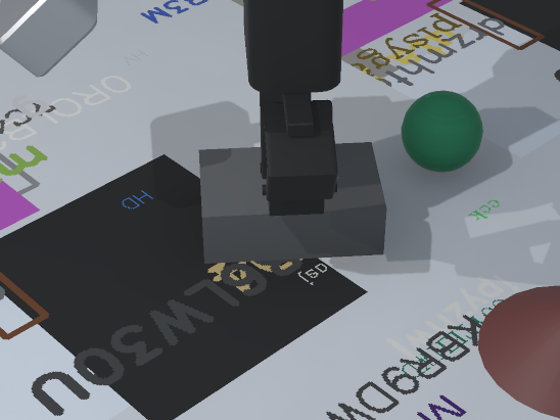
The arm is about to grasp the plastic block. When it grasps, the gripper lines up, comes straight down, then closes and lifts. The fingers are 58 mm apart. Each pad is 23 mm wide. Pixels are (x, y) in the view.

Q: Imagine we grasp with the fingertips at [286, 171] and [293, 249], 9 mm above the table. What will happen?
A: It's held firmly, and lifts cleanly.
